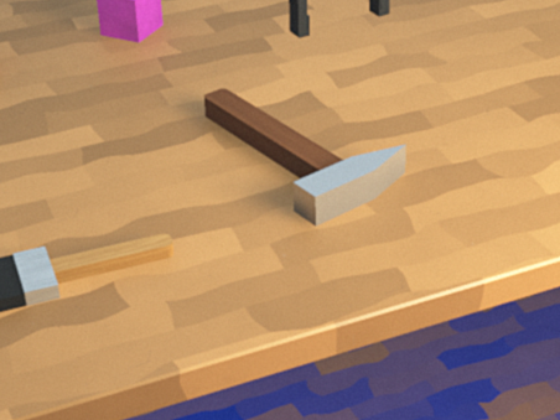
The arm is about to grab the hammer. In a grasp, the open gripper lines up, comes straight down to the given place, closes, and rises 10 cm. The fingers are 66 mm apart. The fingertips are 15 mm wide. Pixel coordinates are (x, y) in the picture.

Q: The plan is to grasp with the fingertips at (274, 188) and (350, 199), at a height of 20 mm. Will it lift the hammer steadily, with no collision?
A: No
